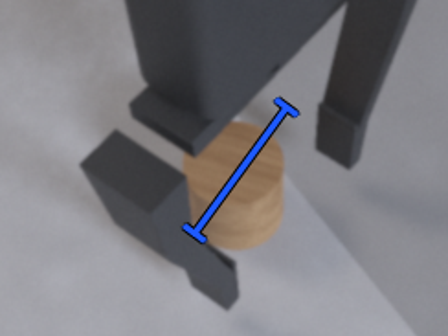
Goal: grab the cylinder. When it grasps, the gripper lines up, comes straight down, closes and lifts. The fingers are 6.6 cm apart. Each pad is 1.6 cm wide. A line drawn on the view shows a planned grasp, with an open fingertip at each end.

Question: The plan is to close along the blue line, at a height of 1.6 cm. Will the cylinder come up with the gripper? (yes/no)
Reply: yes
